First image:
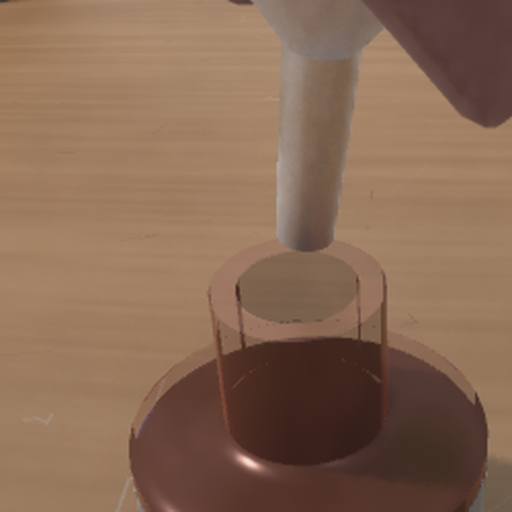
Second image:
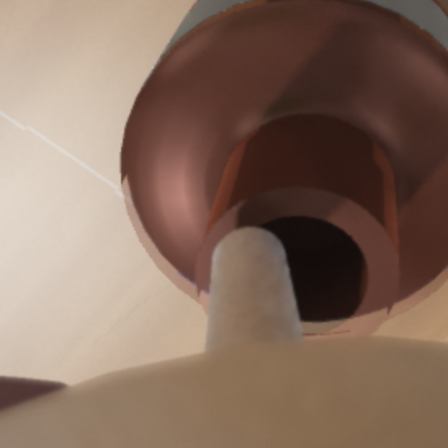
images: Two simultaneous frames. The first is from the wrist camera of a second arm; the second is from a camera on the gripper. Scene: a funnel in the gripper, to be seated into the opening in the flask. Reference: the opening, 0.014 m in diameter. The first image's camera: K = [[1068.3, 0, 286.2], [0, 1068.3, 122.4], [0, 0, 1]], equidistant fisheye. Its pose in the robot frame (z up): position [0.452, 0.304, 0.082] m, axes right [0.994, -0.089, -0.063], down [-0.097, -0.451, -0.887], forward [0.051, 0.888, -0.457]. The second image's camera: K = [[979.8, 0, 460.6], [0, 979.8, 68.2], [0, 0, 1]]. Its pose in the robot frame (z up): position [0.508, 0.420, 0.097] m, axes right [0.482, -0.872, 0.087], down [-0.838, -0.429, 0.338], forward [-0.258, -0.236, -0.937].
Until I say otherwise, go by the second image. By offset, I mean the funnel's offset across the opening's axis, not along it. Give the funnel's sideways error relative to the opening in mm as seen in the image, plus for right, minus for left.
-5.0 mm
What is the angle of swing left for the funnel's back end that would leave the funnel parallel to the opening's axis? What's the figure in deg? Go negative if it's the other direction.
8
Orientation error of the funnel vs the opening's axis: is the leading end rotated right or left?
Left
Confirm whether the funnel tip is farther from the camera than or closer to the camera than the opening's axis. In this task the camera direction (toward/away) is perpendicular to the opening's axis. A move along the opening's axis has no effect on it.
Closer
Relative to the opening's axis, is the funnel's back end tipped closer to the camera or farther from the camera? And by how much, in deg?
Closer, 5°
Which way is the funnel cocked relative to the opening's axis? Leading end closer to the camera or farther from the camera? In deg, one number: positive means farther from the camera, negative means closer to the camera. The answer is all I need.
5
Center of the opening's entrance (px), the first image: [297, 285]
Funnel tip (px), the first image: [305, 233]
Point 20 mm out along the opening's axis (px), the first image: [285, 128]
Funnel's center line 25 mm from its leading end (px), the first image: [322, 42]
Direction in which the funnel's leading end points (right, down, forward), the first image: [-0.06, 0.84, 0.54]
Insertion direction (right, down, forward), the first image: [0.06, 0.89, 0.46]
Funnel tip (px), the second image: [249, 259]
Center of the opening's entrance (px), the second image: [298, 278]
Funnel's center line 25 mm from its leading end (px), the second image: [260, 423]
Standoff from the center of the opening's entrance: 3.2 mm
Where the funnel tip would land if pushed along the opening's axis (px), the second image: [252, 242]
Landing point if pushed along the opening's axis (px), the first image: [306, 256]
